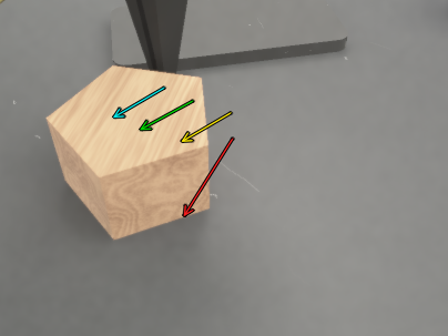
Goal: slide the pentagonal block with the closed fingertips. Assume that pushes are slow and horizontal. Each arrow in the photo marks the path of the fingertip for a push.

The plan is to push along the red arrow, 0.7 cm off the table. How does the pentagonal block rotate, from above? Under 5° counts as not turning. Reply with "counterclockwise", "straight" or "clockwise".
clockwise
